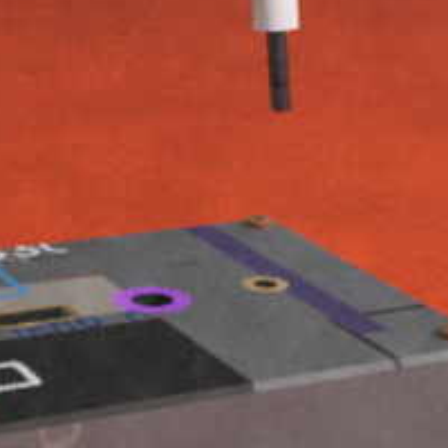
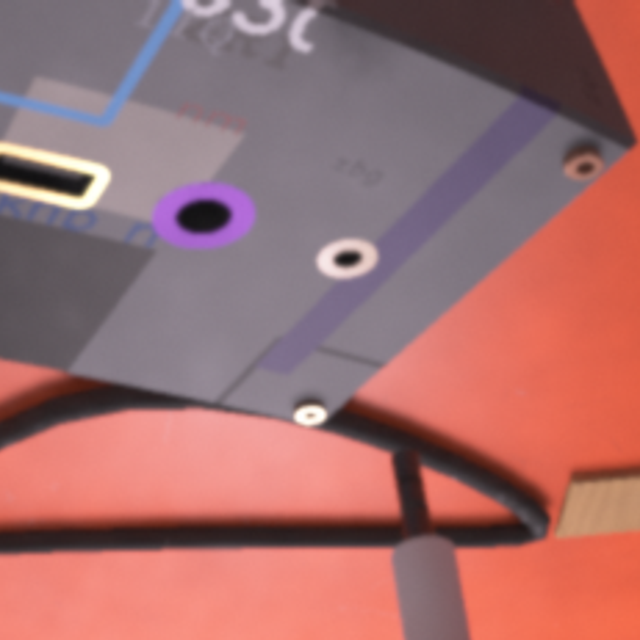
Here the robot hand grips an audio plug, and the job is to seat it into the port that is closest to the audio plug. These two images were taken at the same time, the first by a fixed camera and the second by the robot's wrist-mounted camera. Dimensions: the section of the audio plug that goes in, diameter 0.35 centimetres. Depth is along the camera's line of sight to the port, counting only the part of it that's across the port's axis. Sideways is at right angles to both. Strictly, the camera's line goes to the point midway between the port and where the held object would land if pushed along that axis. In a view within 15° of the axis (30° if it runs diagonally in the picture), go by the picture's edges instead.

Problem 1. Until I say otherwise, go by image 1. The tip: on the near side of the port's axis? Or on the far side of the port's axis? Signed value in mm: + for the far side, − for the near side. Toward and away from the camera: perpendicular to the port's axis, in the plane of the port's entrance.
2
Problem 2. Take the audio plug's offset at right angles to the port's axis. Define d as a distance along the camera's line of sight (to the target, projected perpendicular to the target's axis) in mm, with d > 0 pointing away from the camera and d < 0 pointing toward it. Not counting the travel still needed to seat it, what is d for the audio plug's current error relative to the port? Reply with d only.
2
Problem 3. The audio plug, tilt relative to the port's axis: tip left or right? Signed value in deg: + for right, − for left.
6
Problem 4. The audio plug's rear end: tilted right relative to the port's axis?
no
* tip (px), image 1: [281, 110]
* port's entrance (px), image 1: [265, 284]
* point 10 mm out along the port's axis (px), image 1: [267, 226]
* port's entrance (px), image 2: [347, 258]
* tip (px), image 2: [403, 454]
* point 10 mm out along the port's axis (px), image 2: [360, 320]
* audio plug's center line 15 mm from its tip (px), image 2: [424, 562]
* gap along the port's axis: 29 mm
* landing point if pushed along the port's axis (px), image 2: [363, 259]
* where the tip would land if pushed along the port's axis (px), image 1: [274, 281]
